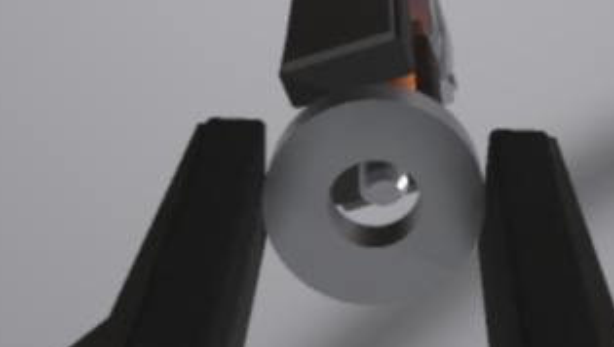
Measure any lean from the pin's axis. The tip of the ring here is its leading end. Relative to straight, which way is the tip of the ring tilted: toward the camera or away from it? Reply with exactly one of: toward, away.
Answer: away

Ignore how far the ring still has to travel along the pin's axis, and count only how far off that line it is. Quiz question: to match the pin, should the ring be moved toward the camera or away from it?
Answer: Away from it

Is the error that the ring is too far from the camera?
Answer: No

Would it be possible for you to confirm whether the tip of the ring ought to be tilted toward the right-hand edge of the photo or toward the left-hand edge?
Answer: It ought to be tilted toward the left-hand edge.

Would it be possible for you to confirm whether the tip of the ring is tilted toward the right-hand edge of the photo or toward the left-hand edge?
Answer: It is tilted toward the right-hand edge.

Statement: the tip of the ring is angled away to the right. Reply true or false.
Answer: true

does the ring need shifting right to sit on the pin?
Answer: yes
